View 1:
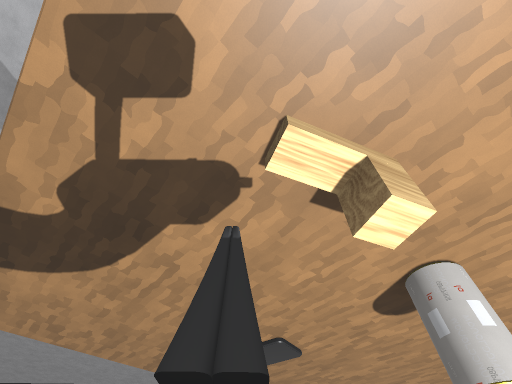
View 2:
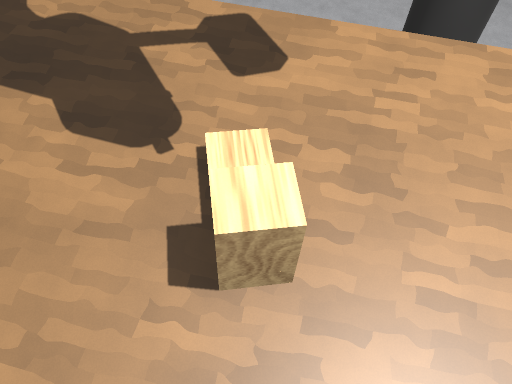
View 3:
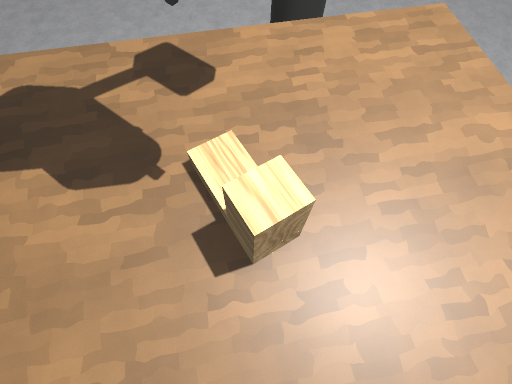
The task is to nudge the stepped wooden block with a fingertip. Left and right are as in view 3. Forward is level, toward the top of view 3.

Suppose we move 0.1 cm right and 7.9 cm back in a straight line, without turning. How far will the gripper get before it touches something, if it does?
All the way
